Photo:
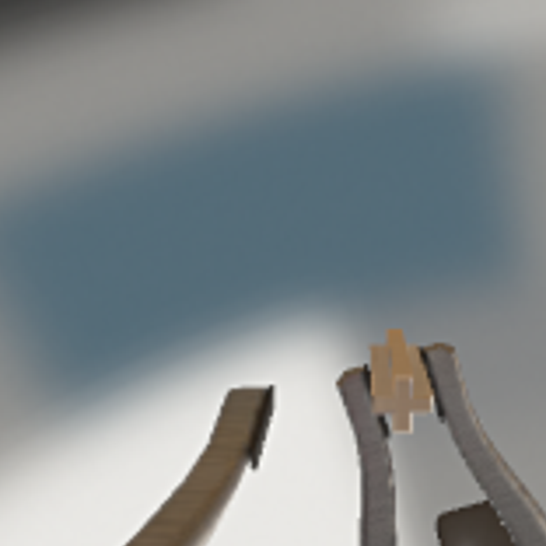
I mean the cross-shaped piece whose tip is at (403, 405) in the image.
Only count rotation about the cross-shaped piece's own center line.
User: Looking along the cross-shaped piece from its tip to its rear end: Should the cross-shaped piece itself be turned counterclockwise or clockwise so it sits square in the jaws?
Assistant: Counterclockwise
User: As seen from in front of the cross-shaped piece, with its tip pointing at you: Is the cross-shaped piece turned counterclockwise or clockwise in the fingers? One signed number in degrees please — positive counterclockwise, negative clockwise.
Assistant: -18
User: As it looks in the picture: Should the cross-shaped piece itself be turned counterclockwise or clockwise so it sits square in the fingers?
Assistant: Counterclockwise
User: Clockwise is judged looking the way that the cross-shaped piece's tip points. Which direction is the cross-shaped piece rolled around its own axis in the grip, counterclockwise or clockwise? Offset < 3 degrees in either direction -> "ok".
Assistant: Counterclockwise
